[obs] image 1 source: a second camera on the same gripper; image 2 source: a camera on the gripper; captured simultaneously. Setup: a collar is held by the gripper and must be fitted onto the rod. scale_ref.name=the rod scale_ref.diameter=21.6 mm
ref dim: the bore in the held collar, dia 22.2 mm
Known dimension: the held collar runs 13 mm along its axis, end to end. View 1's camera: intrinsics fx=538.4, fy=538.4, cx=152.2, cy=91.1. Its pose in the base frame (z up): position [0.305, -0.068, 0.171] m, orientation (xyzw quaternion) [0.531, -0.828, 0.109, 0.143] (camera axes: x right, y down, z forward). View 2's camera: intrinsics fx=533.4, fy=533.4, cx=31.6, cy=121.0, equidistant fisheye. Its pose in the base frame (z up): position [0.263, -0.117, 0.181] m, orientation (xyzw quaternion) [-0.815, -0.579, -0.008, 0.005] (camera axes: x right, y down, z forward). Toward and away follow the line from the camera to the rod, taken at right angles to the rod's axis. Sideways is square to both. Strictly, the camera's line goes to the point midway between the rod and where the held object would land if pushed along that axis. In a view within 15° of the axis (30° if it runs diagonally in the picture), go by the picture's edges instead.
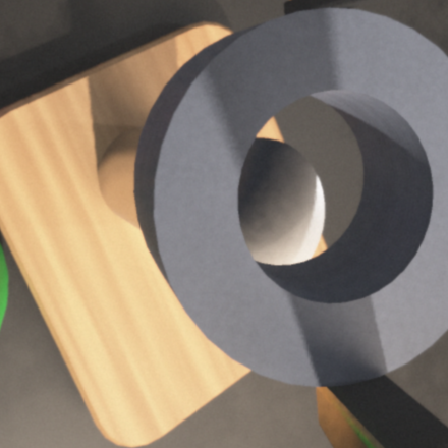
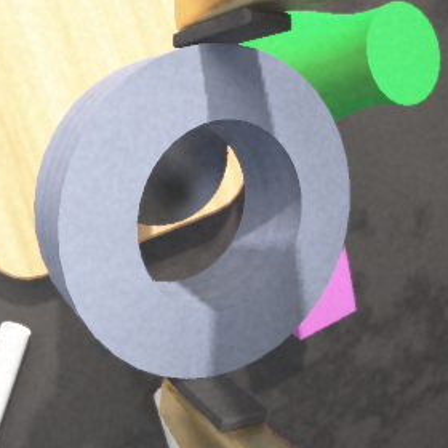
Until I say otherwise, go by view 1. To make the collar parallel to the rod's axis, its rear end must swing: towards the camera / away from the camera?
Away

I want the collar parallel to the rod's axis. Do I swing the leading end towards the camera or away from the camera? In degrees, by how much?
Towards, 9 deg

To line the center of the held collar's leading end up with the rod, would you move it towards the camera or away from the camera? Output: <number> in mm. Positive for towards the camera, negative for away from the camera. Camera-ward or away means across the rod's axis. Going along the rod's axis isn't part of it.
-2.7

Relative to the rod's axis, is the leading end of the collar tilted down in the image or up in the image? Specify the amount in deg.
Up, 4 deg

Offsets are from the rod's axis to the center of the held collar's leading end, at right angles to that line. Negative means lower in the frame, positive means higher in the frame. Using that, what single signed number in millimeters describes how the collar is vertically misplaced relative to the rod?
+5.6 mm

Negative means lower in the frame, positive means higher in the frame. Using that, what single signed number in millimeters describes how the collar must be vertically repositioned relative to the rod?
-5.6 mm
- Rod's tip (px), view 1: (261, 214)
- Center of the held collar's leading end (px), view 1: (284, 177)
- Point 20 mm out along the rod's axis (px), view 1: (363, 249)
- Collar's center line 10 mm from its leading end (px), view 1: (324, 191)
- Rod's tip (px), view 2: (160, 153)
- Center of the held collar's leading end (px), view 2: (176, 202)
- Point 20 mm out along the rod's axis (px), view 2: (206, 164)
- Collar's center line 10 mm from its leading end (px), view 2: (213, 213)
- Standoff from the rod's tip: 7.3 mm
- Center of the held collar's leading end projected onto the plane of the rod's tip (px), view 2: (162, 195)
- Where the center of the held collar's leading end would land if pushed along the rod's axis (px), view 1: (254, 171)

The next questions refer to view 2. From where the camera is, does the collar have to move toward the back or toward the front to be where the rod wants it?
front

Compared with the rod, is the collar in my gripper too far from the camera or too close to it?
It's too far from the camera.
